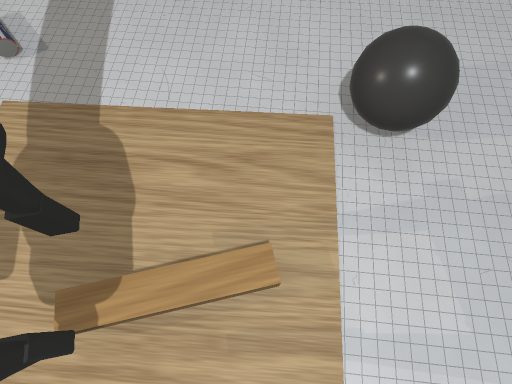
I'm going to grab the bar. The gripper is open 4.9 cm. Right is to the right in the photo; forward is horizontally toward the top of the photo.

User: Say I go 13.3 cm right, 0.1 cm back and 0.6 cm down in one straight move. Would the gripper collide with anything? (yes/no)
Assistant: no
